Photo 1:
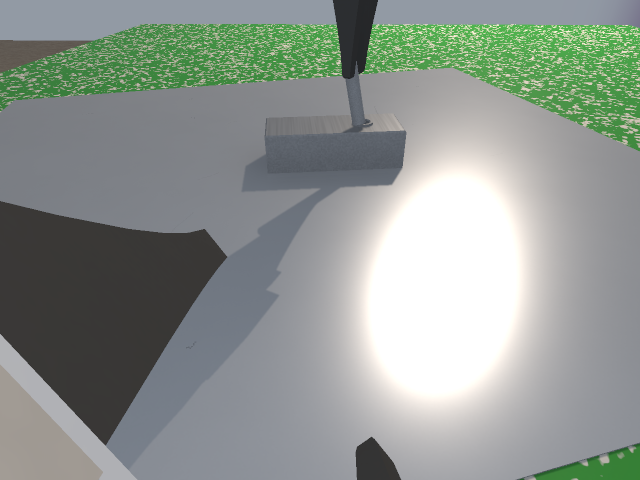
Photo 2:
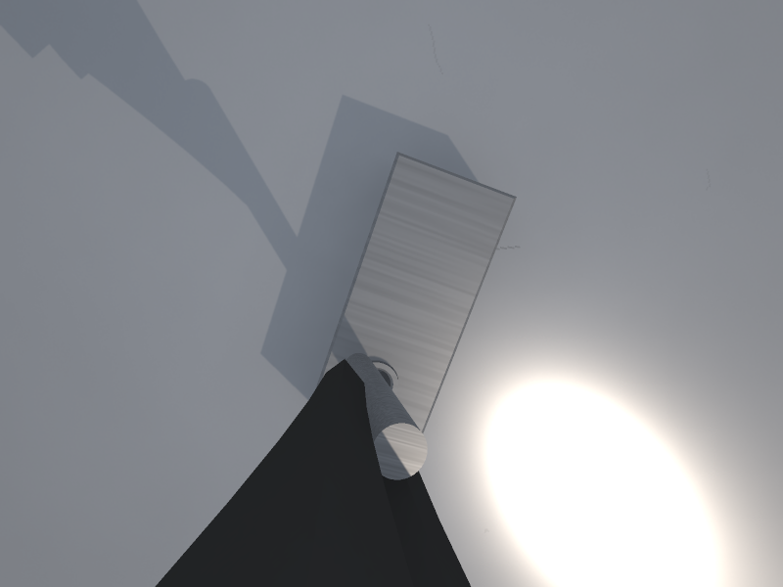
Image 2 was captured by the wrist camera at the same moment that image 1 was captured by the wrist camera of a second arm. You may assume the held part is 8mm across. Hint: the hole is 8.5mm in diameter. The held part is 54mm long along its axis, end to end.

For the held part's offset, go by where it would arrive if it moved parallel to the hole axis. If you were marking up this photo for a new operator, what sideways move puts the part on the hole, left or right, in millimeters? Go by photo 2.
Right, 5.2 mm
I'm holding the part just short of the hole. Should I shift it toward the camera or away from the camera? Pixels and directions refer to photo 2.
I should shift it away from the camera.
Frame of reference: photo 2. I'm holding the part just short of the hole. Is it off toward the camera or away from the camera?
It's off toward the camera.
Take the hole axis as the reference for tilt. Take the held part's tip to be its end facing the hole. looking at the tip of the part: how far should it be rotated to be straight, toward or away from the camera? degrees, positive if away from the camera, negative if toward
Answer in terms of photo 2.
-8°
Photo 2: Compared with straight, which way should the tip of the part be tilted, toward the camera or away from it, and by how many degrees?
Toward the camera, 8°
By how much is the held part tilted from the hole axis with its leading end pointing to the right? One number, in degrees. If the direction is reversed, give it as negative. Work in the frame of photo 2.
-9
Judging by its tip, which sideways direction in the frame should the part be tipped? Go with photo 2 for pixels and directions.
Right
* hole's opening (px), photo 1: (362, 121)
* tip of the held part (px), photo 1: (358, 123)
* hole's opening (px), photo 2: (375, 384)
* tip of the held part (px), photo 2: (358, 367)
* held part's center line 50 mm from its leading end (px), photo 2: (394, 440)
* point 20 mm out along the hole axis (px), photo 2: (374, 418)
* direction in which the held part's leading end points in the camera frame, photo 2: [-0.19, -0.03, 0.98]
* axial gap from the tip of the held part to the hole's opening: 1.0 mm
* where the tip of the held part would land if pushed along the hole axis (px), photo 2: (358, 366)
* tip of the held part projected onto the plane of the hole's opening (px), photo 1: (358, 124)
